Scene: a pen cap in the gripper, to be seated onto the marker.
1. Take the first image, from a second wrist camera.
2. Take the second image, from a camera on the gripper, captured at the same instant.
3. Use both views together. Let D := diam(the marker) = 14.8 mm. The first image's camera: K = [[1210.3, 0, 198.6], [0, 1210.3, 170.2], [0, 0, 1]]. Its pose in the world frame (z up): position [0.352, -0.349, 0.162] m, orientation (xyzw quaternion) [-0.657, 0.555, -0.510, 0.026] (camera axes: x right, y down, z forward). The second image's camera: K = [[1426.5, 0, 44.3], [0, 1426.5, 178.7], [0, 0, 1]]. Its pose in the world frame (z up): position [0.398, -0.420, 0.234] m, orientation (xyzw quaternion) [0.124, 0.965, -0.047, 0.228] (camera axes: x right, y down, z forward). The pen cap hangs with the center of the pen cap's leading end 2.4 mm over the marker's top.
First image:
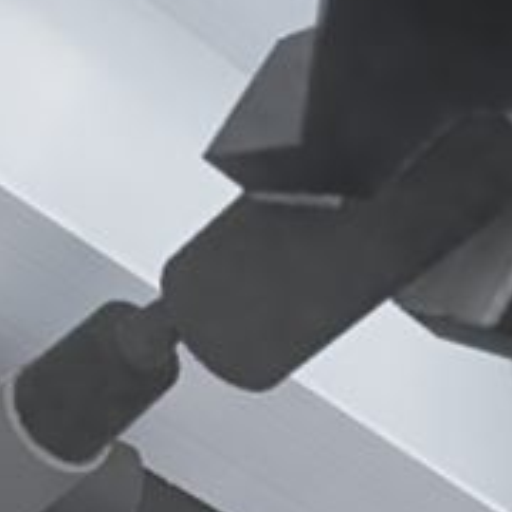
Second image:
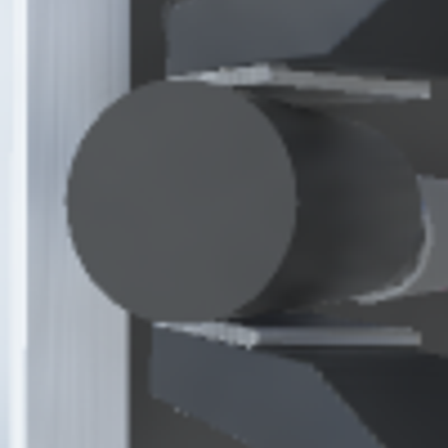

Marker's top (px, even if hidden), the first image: [194, 297]
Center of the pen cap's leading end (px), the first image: [223, 320]
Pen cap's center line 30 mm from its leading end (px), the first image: [410, 165]
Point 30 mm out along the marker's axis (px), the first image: [372, 143]
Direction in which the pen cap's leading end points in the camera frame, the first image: [-0.64, 0.60, 0.48]
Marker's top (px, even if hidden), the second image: [300, 234]
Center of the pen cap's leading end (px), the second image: [330, 209]
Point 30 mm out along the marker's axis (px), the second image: [202, 235]
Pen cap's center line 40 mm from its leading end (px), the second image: [194, 202]
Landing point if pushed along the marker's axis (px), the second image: [336, 209]
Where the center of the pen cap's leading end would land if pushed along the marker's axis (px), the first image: [209, 331]

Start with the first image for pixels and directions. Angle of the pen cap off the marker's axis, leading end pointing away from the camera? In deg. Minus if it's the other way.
0

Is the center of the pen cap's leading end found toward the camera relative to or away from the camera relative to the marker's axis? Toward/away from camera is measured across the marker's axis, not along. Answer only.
Toward

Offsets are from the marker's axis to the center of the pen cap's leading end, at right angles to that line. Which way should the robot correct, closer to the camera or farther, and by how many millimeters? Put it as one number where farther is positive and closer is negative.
+2 mm

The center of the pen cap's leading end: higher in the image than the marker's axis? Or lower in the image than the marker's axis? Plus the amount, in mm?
Lower, 4 mm

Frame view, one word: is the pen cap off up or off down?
down

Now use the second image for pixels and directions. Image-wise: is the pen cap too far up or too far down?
Too far up

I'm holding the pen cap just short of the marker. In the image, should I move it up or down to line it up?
down
